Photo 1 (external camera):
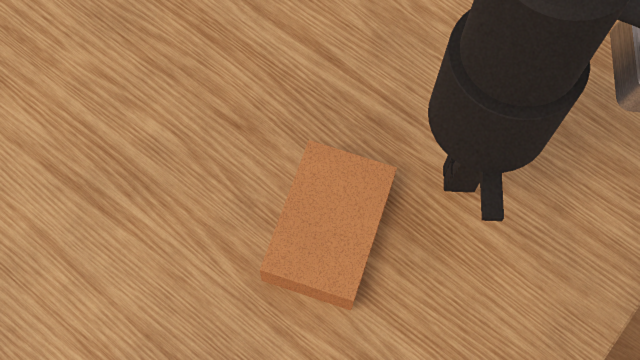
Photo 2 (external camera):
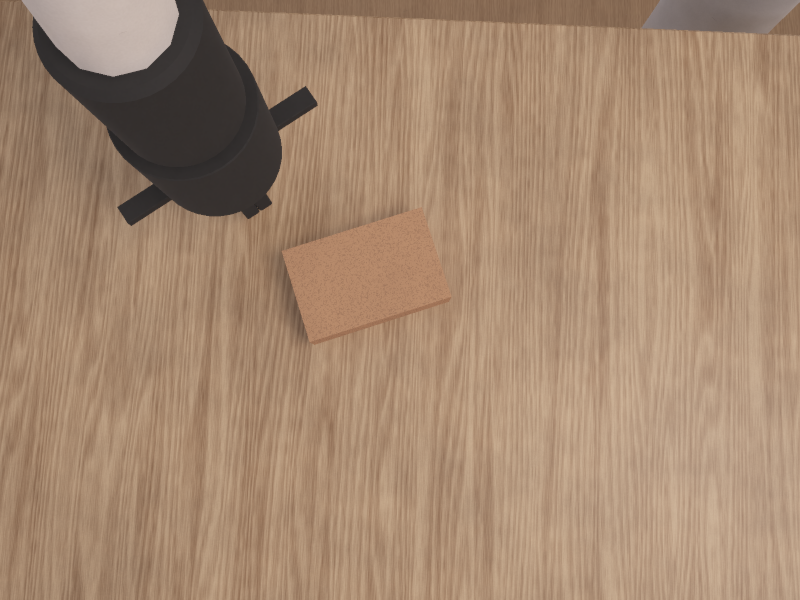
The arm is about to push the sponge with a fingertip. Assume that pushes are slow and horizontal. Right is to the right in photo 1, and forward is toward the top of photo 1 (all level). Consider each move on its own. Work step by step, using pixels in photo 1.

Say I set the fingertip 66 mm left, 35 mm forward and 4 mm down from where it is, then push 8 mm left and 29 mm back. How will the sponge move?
Center of mass: [329, 223]
Path: [356, 131] to [345, 171]
Looking along the push, its line passes 1 mm left of the center of mass.
That leaves almost no lever to turn it.
Answer: It slides along with almost no turn.

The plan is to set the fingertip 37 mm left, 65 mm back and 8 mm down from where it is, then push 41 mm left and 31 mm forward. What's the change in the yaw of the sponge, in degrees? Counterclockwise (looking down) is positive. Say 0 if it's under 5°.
Center of mass: [329, 223]
Path: [404, 278] to [338, 231]
The line of the push goes through the center of mass.
That leaves almost no lever to turn it.
Answer: 0

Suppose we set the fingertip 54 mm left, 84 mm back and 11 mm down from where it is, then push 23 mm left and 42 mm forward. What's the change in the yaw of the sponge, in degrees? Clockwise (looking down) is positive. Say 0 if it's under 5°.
Center of mass: [329, 223]
Path: [377, 309] to [340, 244]
The line of the push goes through the center of mass.
The fingertip meets that side 43° from head-on, so it slides along it, and the force ends up left of the center of mass.
That turns it clockwise.
Answer: 14

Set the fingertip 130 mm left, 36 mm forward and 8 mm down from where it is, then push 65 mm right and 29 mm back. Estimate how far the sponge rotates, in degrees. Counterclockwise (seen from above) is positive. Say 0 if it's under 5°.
Center of mass: [329, 223]
Path: [260, 131] to [357, 173]
Looking along the push, its line passes 41 mm left of the center of mass.
Pushing on the left turns it clockwise.
Answer: -36

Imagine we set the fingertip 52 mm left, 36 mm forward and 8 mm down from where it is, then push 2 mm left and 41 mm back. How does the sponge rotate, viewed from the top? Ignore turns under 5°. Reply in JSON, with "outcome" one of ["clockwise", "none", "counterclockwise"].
Center of mass: [329, 223]
Path: [376, 133] to [374, 189]
Looking along the push, its line passes 28 mm left of the center of mass.
Pushing on the left turns it clockwise.
Answer: {"outcome": "clockwise"}

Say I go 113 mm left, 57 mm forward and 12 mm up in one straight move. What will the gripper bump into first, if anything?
Path of the gripper's tip: [458, 178] to [286, 91]
Height above the table: 18 mm to 29 mm
Nothing is in the way.
Answer: Nothing

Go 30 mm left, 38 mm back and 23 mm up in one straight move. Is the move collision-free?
Path of the gripper's tip: [458, 178] to [420, 222]
Height above the table: 18 mm to 41 mm
Nothing is in the way.
Answer: Yes

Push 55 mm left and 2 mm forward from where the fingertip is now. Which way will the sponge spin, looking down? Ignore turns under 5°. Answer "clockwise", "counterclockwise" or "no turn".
Center of mass: [329, 223]
Path: [458, 178] to [373, 175]
Looking along the push, its line passes 33 mm right of the center of mass.
Pushing on the right turns it counterclockwise.
Answer: counterclockwise
